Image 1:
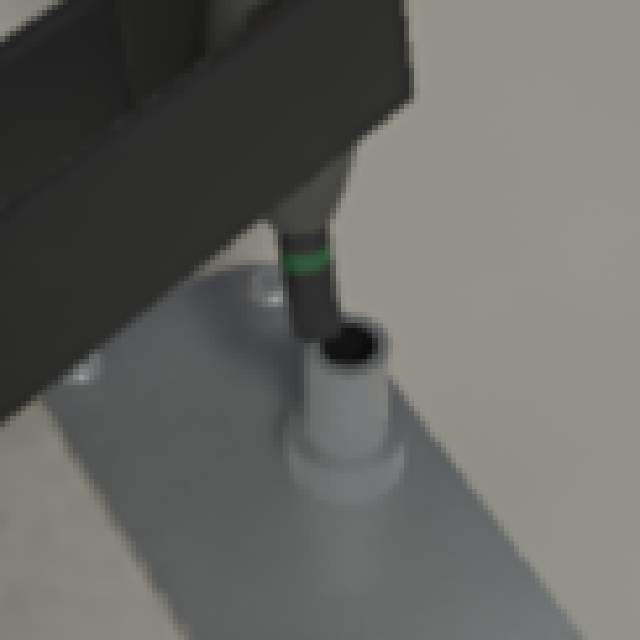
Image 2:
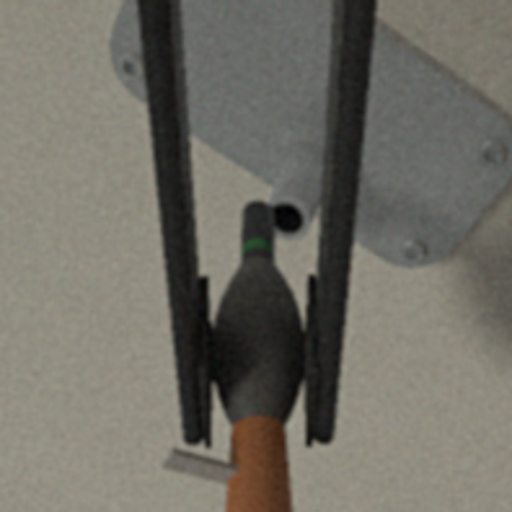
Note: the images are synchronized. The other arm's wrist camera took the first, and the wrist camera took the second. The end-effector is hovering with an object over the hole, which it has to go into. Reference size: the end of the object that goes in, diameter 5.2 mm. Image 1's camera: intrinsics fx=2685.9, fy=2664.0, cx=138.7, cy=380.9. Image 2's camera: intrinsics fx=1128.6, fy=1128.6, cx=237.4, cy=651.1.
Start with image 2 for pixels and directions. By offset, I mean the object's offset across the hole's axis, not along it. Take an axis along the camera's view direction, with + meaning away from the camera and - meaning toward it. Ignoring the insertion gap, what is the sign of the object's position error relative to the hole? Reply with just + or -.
-
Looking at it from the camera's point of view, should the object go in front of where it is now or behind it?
behind
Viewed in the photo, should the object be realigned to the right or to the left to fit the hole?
Right
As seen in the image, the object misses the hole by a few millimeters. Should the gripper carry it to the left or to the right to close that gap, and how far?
To the right, 4.7 mm
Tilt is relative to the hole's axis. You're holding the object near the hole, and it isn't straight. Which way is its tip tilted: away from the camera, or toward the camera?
toward
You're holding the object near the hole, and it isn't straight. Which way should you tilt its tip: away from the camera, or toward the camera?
away
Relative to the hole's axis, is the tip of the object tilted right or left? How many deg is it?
18° left
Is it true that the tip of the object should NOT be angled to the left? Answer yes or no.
yes
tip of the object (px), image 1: (316, 329)
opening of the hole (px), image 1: (348, 344)
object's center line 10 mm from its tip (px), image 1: (303, 240)
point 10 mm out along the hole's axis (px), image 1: (350, 279)
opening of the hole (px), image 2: (286, 218)
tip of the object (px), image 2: (257, 211)
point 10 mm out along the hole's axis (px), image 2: (271, 253)
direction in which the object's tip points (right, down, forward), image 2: [0.00, -0.91, 0.42]
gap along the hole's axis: 12.1 mm
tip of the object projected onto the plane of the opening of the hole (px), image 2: (277, 168)
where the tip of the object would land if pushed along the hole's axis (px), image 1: (315, 408)
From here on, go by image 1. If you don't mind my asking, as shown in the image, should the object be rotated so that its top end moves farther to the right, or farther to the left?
Its top end should move 7° farther to the right.
